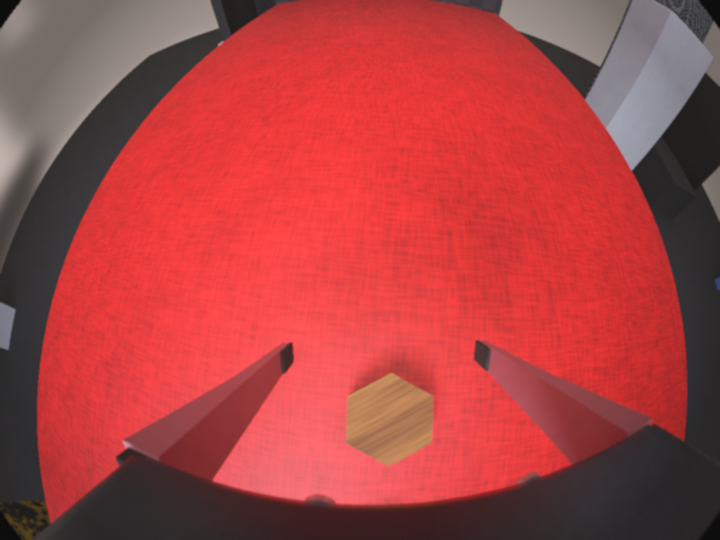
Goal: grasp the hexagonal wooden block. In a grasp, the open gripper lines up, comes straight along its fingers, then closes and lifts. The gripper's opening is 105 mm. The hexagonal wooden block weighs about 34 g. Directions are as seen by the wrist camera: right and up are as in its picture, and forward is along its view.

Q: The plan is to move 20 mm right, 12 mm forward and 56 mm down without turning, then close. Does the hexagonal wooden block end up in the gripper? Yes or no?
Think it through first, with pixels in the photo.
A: Open fingertips: (333, 424) and (483, 416)
Their height above the table: 9 mm
Way in: clear.
The fingers overlap it by 18 mm from their tips.
Width at the pads: 54 mm
Once gripped, the pads press on it head-on.
Weight: about 34 g
Center of mass: (388, 418)
The pads can hold that.
Answer: Yes
